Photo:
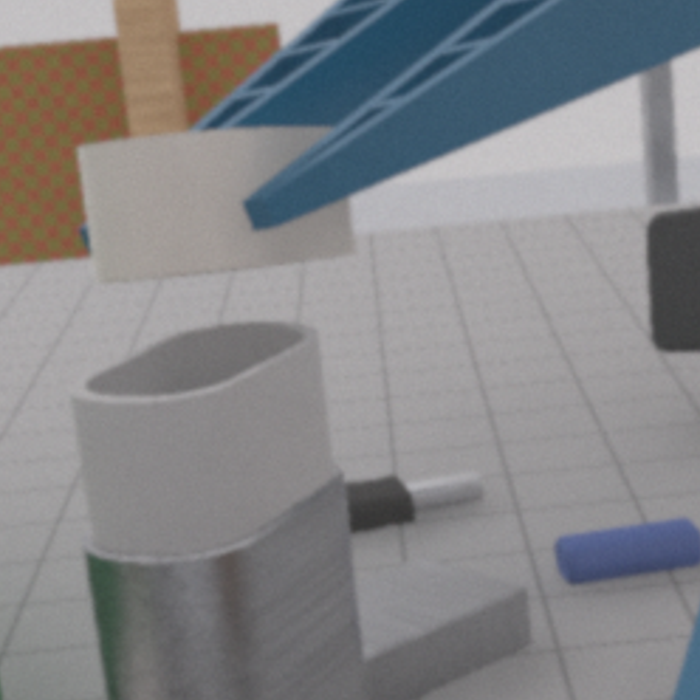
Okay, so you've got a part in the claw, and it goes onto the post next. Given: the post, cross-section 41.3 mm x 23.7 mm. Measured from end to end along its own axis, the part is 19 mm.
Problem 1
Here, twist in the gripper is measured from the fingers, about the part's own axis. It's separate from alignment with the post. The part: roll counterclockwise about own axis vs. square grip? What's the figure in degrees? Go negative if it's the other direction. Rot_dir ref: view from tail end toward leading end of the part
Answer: +14

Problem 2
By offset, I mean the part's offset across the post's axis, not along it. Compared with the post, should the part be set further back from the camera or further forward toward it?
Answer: Further forward

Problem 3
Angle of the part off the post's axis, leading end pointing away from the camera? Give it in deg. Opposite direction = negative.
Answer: -10

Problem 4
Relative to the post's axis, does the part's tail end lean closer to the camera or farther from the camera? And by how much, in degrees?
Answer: Farther, 10 deg

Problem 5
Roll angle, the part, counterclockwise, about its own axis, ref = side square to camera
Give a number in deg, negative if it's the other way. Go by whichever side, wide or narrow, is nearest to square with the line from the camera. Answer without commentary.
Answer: -34

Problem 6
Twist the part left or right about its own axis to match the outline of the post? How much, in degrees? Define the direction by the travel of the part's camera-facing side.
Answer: Right, 2 deg

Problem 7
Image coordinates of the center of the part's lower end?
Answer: (231, 268)

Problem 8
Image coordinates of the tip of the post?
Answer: (198, 359)

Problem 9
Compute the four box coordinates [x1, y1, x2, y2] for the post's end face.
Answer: [69, 322, 316, 402]

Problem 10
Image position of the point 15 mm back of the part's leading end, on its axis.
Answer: (218, 167)

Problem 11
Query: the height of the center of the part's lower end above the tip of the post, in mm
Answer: 7 mm

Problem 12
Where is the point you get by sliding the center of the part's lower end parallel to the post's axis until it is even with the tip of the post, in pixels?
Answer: (236, 313)

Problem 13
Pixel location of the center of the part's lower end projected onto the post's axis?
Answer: (191, 310)

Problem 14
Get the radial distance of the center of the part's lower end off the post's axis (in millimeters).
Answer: 27 mm
